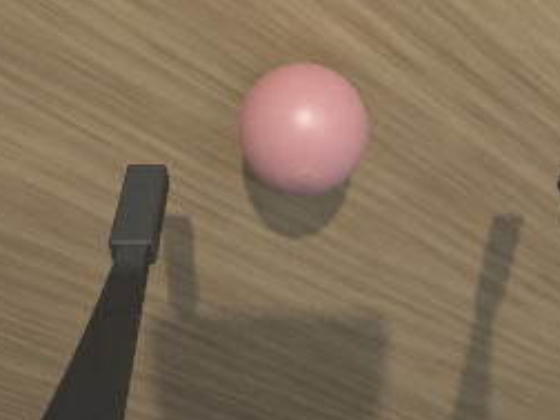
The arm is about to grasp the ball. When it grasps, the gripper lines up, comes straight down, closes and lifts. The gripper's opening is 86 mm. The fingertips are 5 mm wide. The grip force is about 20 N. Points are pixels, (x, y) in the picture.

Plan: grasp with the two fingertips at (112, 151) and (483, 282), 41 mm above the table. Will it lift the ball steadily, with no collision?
No
